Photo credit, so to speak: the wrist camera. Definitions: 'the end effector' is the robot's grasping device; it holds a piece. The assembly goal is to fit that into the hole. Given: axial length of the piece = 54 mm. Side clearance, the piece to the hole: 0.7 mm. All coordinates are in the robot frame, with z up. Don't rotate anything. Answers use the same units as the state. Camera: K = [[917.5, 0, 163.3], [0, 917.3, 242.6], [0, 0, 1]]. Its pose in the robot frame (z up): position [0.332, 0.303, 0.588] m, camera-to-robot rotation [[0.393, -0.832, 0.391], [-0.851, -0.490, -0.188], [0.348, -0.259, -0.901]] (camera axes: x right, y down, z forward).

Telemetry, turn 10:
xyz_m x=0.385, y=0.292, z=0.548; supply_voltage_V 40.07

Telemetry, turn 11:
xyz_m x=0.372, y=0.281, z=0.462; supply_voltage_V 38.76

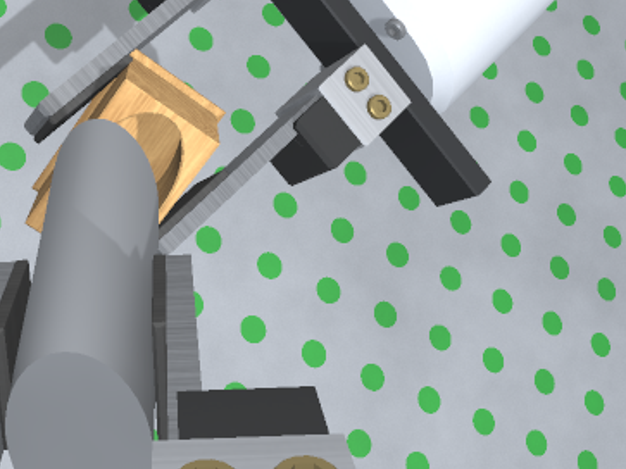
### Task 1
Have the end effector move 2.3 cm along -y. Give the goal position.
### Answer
x=0.372, y=0.258, z=0.462

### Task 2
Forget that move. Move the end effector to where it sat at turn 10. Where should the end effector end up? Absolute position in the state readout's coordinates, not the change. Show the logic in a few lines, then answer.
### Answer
Now at x=0.372, y=0.281, z=0.462
Move by x=0.013, y=0.011, z=0.086
x: 0.372 + 0.013 = 0.385
y: 0.281 + 0.011 = 0.292
z: 0.462 + 0.086 = 0.548
Answer: x=0.385, y=0.292, z=0.548

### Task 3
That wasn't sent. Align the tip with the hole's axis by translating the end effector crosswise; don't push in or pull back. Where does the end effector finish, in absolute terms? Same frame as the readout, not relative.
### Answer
x=0.368, y=0.277, z=0.458

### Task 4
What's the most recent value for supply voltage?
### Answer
38.76 V
